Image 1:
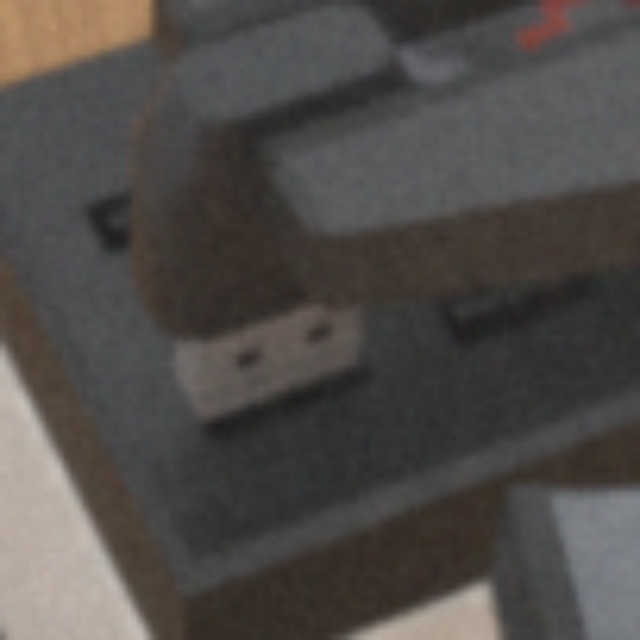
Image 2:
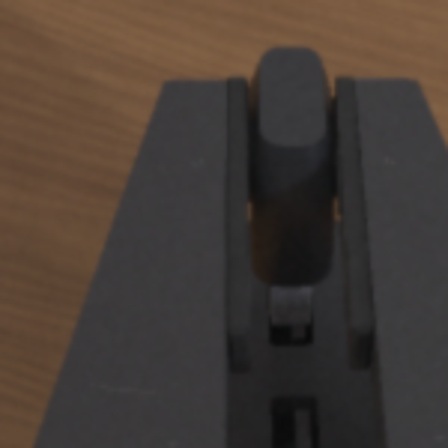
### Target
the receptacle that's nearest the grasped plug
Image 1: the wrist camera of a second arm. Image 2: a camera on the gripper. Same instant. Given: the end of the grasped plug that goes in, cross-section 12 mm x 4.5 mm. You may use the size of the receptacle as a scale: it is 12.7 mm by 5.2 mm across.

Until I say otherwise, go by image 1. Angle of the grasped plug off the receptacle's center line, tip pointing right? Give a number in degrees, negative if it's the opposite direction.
0
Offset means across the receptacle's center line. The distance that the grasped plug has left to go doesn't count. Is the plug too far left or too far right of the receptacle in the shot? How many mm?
Left, 0.9 mm
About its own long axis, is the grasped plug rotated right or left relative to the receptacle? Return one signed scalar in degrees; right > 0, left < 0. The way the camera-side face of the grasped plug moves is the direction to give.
0
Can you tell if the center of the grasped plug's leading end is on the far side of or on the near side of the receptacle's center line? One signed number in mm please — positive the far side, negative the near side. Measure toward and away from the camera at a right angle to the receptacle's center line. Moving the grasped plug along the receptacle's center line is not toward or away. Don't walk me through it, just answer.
-0.5
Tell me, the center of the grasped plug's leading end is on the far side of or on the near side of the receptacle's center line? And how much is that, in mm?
0.5 mm to the near side
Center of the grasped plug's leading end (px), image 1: (267, 369)
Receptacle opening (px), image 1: (278, 384)
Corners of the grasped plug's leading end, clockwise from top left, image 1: (174, 374), (330, 317), (359, 364), (202, 423)
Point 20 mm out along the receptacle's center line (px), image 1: (287, 206)
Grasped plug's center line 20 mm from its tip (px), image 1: (276, 189)
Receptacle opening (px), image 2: (289, 300)
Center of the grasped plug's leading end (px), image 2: (289, 281)
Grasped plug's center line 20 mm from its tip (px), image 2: (290, 174)
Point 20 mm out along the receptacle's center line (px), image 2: (292, 196)
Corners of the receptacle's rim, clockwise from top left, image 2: (266, 256), (309, 256), (314, 345), (268, 346)
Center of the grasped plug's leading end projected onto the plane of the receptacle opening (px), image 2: (289, 293)
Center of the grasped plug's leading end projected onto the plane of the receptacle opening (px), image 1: (266, 389)
